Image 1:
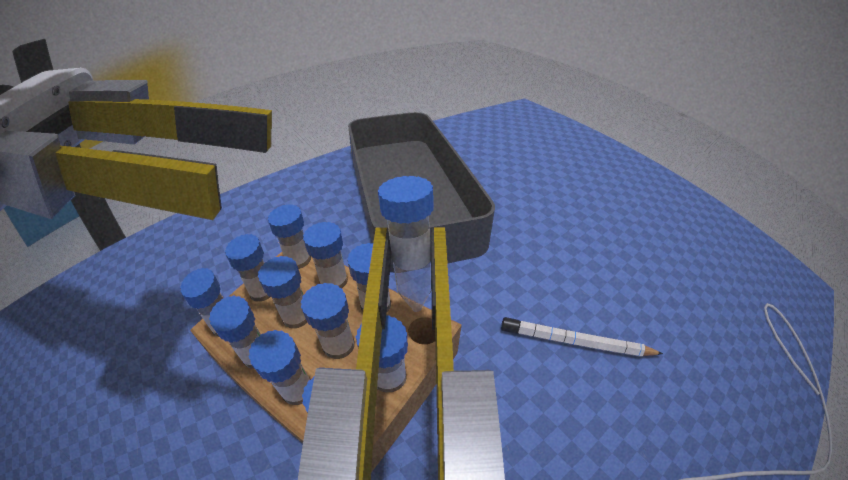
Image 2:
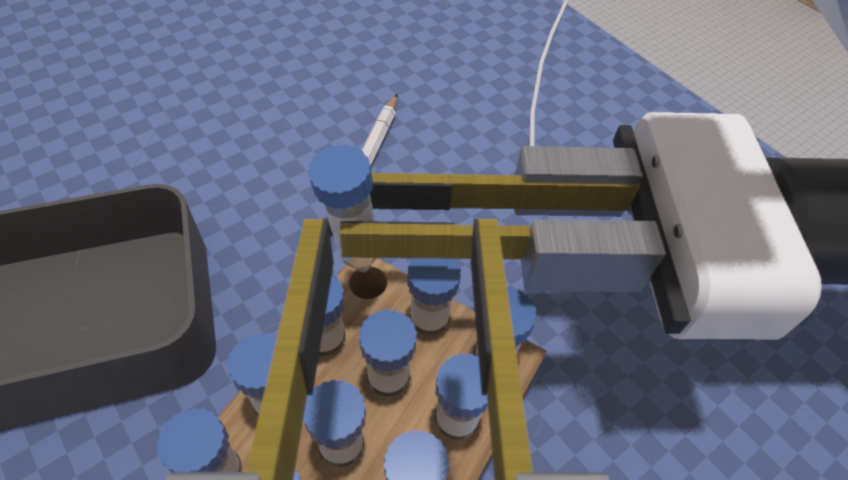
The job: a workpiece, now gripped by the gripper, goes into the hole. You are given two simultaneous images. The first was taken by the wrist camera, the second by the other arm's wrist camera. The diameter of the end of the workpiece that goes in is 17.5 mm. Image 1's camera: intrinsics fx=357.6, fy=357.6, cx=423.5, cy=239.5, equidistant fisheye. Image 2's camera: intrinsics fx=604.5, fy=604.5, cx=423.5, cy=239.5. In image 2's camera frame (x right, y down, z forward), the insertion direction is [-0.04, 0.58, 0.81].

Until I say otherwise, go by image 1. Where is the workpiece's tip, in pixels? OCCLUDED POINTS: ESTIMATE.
[416, 308]
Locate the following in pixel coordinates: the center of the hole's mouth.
[424, 330]
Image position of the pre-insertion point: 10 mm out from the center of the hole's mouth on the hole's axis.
[424, 320]
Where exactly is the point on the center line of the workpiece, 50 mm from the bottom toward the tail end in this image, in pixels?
[409, 229]
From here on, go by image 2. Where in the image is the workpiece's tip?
[363, 268]
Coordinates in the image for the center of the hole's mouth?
[368, 282]
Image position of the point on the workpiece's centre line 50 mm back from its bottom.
[347, 201]
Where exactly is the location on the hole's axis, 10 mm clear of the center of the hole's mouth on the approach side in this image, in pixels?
[367, 271]
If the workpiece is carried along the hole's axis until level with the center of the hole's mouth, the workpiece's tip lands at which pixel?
[365, 289]
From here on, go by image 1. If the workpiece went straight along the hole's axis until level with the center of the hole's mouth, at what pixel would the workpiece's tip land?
[417, 328]
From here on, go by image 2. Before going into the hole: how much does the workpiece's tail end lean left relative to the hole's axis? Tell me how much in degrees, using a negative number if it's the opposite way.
5
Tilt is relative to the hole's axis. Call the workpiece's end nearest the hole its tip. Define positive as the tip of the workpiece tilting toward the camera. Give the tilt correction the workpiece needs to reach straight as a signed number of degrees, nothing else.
3
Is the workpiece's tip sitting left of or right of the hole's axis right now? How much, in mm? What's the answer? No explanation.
Left, 1.6 mm
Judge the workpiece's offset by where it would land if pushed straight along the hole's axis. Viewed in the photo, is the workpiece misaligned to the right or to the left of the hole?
Left
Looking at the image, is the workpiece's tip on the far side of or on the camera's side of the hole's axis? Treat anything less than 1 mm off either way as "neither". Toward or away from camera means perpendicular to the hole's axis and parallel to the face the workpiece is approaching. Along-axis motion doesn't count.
Camera's side
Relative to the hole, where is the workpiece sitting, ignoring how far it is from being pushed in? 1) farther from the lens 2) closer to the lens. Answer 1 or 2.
2
